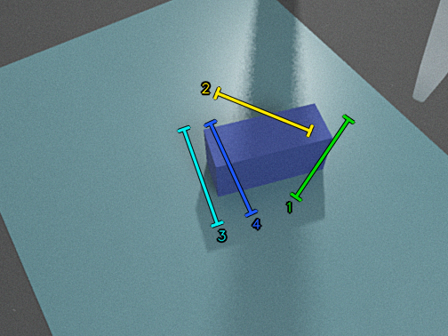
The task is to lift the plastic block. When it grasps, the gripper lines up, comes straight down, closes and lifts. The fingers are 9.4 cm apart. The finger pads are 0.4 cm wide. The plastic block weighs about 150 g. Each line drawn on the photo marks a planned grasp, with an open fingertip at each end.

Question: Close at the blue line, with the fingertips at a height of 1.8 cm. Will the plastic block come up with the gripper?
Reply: Yes.
